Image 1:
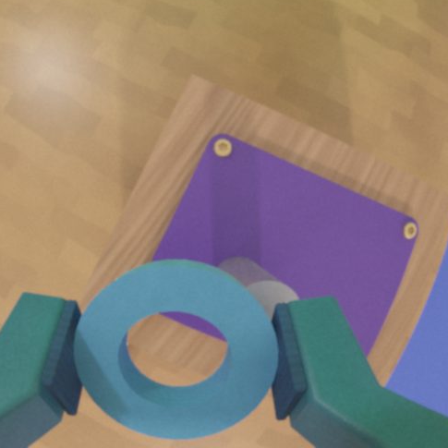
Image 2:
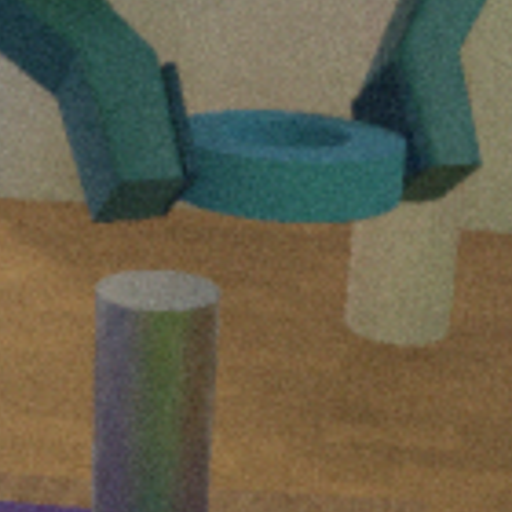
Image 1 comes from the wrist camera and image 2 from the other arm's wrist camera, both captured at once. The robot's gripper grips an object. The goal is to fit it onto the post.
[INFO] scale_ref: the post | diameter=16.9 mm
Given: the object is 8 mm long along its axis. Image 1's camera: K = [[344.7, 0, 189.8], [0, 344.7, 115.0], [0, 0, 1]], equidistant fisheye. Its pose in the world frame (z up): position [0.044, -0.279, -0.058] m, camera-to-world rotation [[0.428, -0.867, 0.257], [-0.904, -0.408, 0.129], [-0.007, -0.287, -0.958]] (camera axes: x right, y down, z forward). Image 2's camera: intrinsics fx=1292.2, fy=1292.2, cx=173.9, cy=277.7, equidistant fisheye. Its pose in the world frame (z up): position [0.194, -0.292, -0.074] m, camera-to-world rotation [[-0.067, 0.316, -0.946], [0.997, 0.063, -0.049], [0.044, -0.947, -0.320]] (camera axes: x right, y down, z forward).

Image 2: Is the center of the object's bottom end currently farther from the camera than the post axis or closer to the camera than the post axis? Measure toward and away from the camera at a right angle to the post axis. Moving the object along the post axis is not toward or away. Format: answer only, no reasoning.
farther
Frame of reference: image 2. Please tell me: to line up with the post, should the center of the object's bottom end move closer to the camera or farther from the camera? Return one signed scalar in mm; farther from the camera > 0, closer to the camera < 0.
-8.4
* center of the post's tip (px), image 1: [264, 317]
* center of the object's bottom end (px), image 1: [176, 344]
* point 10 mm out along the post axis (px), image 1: [275, 331]
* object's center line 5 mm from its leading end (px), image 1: [175, 355]
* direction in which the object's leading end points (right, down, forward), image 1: [0.01, 0.29, 0.96]
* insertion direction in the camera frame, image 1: [0.01, 0.29, 0.96]
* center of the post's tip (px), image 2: [158, 289]
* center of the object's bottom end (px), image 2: [282, 190]
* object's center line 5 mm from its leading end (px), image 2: [285, 155]
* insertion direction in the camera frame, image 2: [-0.04, 0.95, 0.32]
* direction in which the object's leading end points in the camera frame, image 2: [-0.04, 0.95, 0.32]
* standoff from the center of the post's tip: 12.5 mm
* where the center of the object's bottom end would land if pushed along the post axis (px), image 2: [276, 276]
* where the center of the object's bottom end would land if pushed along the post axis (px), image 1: [179, 324]
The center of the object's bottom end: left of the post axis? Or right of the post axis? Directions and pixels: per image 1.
left
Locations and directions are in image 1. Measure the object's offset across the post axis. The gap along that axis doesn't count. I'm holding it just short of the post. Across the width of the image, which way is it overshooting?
To the left.
